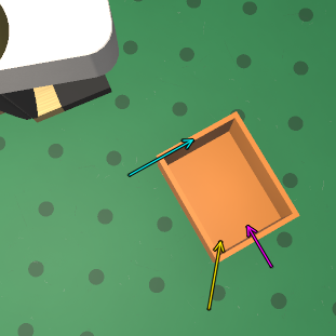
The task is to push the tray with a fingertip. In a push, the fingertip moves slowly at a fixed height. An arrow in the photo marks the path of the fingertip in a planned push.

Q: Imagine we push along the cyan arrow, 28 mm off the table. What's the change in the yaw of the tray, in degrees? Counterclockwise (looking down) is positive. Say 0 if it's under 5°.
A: -28
